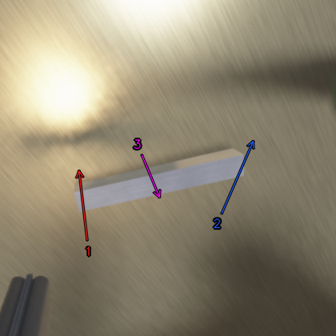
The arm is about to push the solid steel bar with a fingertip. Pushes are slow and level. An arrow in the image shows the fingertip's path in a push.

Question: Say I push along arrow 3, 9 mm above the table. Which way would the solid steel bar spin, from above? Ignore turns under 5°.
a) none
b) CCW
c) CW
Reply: b
